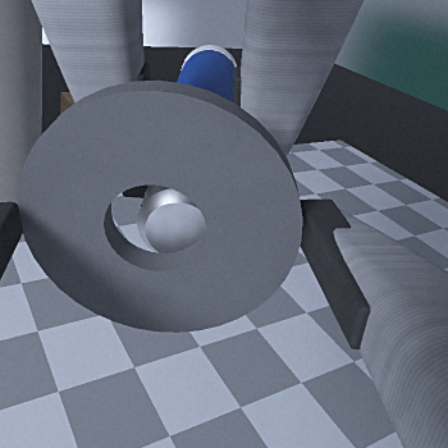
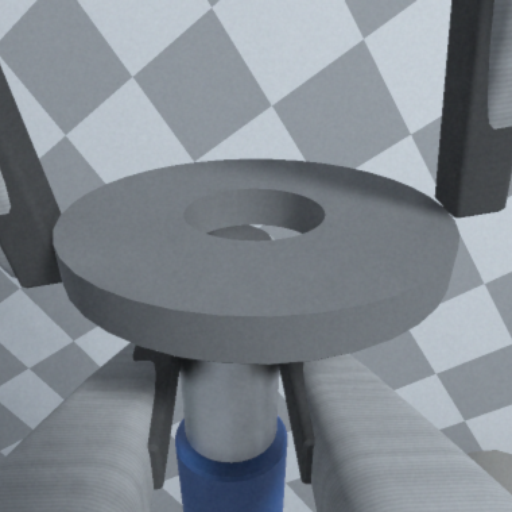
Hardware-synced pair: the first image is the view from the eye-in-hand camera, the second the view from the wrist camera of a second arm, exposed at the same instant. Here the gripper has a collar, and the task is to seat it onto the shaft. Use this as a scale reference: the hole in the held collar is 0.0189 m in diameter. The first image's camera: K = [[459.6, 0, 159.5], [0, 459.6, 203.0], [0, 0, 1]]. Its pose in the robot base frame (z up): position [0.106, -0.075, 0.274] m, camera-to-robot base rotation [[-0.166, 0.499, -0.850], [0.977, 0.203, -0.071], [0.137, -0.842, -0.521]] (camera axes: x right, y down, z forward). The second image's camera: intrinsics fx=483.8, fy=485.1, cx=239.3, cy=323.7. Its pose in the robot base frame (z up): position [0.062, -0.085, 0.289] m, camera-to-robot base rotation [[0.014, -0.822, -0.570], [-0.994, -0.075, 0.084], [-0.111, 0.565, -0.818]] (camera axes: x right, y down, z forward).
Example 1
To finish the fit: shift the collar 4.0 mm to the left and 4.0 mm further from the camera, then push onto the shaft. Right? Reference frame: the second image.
Yes. It's already straight, so go ahead.
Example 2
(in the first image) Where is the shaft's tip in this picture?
(178, 232)
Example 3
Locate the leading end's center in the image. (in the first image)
(159, 213)
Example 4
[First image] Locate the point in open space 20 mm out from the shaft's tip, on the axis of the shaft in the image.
(165, 303)
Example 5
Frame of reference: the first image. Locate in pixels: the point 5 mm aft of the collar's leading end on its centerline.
(155, 228)
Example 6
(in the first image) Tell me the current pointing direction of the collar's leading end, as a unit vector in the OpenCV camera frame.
[0.14, -0.51, 0.85]
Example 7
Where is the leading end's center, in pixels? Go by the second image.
(253, 250)
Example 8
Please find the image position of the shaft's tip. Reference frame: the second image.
(226, 240)
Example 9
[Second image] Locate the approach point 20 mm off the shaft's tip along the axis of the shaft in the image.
(222, 91)
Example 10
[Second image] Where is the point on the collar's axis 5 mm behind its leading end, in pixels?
(254, 216)
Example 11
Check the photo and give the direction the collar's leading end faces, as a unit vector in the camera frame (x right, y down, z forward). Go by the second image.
[0.01, 0.83, 0.56]
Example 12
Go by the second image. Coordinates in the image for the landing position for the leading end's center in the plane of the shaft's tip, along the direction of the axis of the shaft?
(253, 251)
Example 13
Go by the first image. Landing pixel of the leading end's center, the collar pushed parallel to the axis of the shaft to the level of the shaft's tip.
(159, 213)
